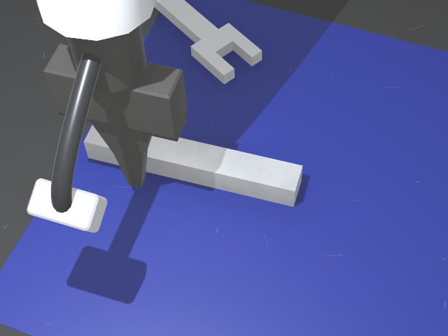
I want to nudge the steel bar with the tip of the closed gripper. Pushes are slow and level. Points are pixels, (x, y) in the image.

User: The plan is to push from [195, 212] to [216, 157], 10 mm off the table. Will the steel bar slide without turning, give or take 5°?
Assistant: No
